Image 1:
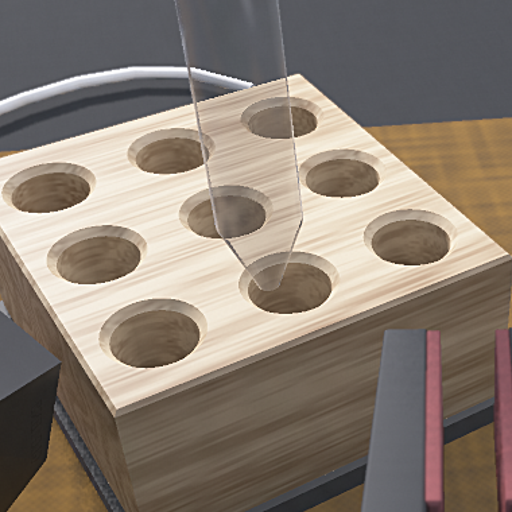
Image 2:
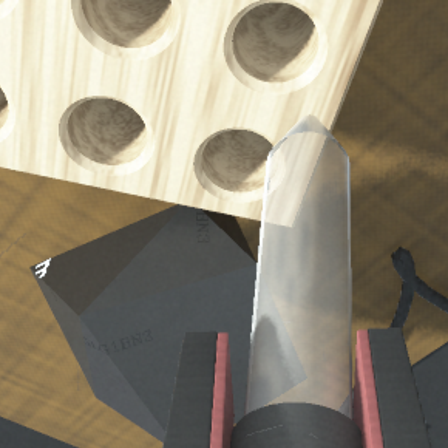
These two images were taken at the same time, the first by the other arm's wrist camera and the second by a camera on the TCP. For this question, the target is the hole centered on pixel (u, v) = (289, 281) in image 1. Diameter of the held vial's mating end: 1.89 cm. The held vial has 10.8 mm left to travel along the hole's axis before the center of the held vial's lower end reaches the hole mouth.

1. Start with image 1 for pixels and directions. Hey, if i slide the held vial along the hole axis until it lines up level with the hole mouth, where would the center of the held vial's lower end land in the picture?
x=273, y=321
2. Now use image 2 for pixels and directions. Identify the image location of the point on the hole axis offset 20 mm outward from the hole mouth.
x=276, y=97
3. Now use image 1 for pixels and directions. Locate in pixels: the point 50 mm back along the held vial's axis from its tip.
x=238, y=76
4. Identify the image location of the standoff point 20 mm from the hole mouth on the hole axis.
x=283, y=212
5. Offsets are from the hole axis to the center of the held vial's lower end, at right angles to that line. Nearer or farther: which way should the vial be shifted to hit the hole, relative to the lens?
Farther
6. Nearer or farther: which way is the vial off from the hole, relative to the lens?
Nearer
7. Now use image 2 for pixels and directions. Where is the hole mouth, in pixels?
x=275, y=48
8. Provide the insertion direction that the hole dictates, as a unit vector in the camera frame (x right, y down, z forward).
[0.00, -0.78, 0.62]
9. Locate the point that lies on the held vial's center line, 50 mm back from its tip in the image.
x=304, y=269
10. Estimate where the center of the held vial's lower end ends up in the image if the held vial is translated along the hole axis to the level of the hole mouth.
x=308, y=97
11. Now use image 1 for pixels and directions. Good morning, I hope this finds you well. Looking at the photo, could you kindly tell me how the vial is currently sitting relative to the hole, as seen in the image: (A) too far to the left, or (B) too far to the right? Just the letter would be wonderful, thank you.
A
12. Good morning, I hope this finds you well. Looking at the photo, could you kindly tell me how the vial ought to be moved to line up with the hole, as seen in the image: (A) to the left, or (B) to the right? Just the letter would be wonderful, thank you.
B
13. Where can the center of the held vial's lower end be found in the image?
x=269, y=284
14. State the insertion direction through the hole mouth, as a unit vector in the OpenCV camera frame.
[-0.02, 0.72, 0.69]
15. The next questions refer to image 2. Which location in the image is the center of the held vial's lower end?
x=309, y=123
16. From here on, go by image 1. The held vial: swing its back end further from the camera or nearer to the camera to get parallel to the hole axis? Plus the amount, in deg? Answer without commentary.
nearer, 3°
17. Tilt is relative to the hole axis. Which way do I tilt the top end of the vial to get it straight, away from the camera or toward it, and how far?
Toward the camera, 3 degrees
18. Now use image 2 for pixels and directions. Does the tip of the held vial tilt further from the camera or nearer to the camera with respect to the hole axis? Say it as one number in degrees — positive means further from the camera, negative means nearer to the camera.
1
